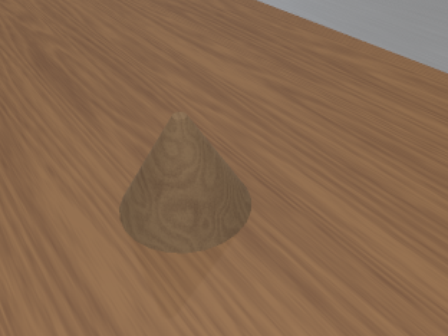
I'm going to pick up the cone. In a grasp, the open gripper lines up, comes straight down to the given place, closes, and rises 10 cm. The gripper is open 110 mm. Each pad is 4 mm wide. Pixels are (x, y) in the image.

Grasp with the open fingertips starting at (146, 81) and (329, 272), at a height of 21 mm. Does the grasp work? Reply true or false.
false
